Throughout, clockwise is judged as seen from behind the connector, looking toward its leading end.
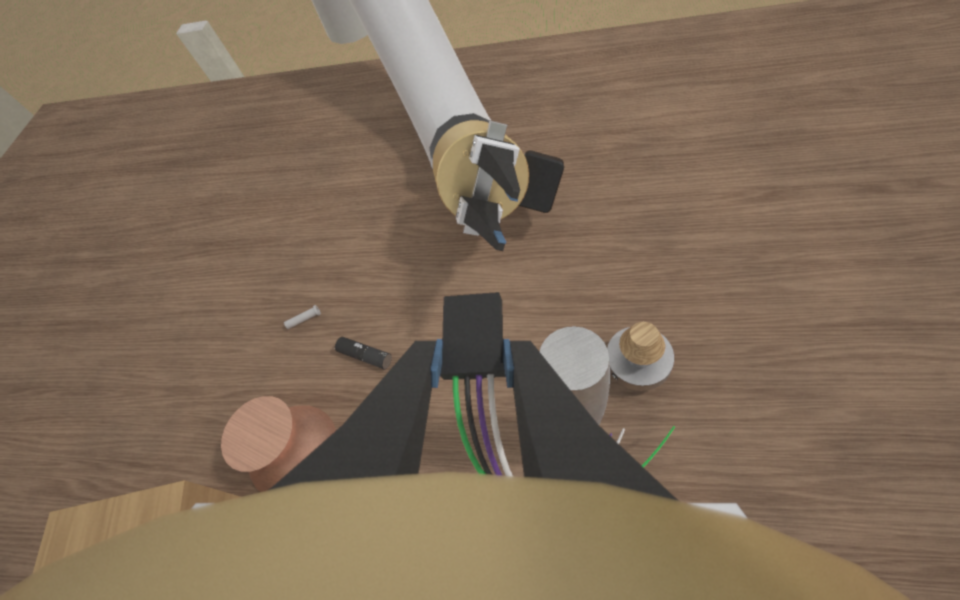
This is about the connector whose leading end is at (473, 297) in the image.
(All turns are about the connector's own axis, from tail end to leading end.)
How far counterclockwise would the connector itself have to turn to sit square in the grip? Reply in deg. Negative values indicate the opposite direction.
-11

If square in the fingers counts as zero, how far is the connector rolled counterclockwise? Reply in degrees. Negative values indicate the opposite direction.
11
